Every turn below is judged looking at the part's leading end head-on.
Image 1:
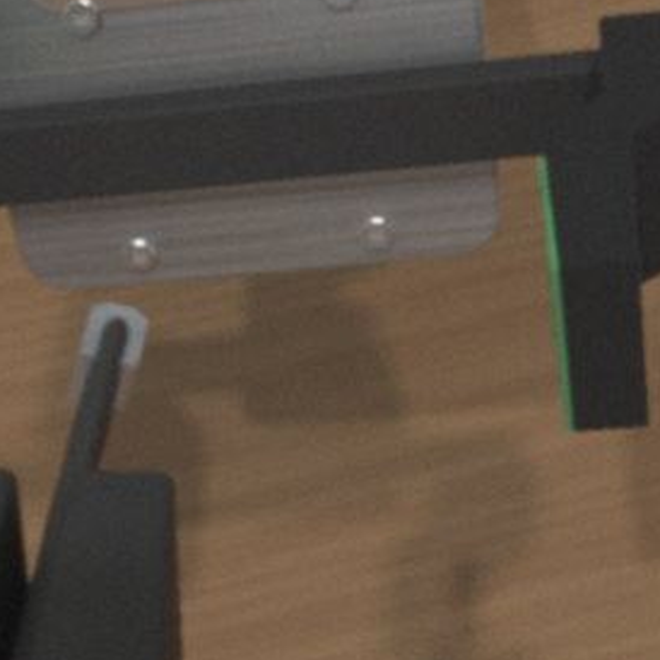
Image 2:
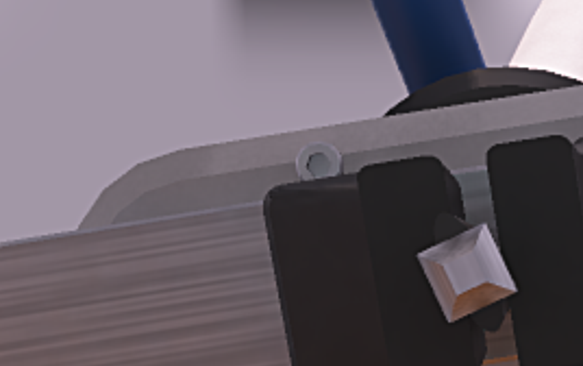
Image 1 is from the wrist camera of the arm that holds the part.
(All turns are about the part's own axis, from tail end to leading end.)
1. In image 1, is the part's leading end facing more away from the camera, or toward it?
away

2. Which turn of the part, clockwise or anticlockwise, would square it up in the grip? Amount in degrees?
16 deg clockwise

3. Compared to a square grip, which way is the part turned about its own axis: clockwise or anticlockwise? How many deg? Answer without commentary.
16 deg anticlockwise

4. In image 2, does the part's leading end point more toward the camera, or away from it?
toward
